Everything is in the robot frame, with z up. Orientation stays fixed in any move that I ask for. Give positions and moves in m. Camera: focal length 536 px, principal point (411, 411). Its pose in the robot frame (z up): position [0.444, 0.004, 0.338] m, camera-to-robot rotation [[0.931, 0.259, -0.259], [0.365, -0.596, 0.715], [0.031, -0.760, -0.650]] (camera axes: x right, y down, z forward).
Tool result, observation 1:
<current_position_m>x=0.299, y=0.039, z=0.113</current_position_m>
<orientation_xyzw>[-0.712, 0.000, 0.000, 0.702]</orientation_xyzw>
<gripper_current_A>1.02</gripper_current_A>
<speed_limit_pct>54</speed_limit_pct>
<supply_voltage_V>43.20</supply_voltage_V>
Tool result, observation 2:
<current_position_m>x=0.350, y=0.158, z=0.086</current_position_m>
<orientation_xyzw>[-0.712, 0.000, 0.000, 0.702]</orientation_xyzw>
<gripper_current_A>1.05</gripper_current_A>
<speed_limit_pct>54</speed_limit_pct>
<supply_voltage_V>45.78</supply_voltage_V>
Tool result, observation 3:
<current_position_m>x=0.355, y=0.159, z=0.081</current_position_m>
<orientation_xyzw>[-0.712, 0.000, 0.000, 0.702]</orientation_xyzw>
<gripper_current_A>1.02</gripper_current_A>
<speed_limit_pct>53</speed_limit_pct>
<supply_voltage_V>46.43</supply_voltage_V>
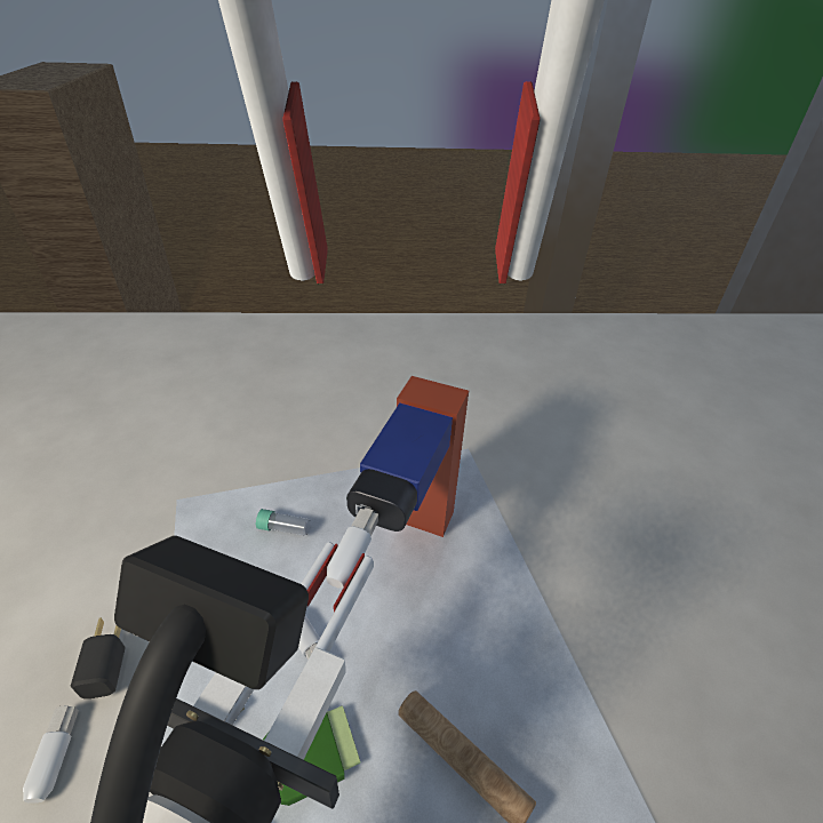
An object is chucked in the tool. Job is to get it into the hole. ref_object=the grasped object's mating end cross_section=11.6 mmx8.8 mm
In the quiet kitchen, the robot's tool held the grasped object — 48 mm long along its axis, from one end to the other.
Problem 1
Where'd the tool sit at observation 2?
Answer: x=0.350, y=0.158, z=0.086

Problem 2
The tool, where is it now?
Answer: x=0.355, y=0.159, z=0.081

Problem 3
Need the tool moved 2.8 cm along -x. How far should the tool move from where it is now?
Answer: x=-0.028, y=0.000, z=0.000

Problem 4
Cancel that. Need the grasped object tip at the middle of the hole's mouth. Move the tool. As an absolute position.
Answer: x=0.352, y=0.160, z=0.079
